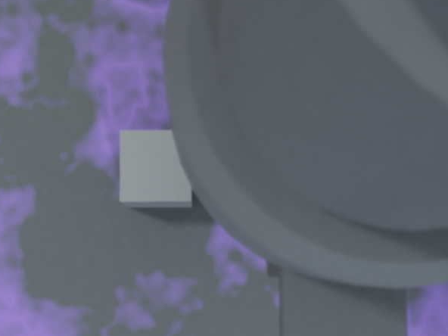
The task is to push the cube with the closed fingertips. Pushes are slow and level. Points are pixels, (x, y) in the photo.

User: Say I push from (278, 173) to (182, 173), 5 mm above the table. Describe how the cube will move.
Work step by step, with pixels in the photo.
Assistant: In the photo, it goes mostly left.
The center of mass is at (157, 170).
The push's line passes through the center of mass.
Pushing left, through the center of mass, slides it with almost no turn.
Answer: It slides along with almost no turn.
